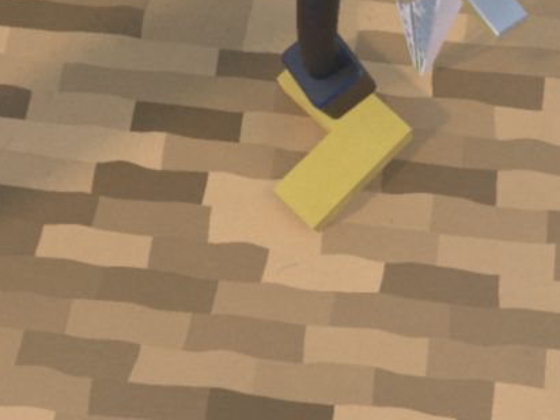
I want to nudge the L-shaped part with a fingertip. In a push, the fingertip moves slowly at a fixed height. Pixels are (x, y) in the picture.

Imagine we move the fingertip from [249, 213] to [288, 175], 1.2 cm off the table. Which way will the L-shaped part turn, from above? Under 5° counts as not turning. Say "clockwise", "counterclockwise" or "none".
none
